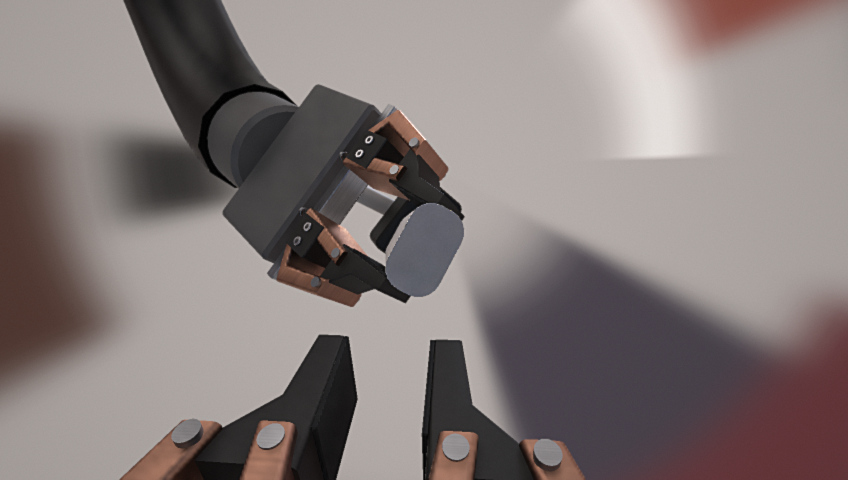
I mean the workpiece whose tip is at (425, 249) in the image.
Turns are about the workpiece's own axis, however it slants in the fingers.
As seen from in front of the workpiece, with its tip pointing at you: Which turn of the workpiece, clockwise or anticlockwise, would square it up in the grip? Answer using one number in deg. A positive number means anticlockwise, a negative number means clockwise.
-6
